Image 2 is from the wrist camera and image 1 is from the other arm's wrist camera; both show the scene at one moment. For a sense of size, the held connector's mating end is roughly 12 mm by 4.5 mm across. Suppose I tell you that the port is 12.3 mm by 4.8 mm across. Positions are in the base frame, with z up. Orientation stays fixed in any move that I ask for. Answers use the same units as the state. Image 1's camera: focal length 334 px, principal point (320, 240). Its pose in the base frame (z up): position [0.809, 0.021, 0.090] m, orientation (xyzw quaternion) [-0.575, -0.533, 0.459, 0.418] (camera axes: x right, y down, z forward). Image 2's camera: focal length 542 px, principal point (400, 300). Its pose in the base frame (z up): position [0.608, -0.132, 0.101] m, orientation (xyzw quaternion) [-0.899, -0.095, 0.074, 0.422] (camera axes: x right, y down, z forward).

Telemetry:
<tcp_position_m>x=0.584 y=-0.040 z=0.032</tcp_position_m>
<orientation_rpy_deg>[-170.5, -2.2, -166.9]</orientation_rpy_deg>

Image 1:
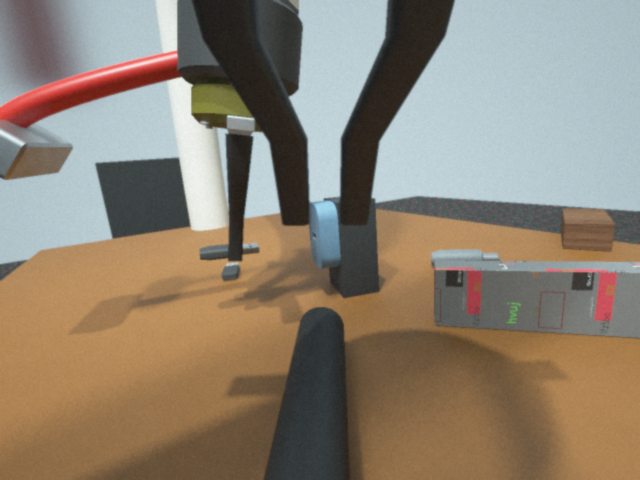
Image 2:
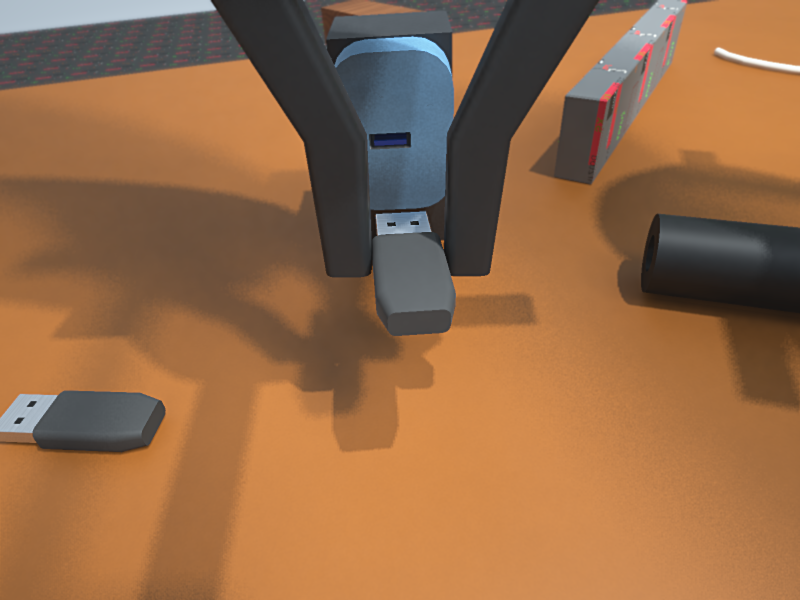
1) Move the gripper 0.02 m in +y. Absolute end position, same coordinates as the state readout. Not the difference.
x=0.584 y=-0.020 z=0.032
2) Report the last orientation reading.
[-170.5, -2.2, -166.9]
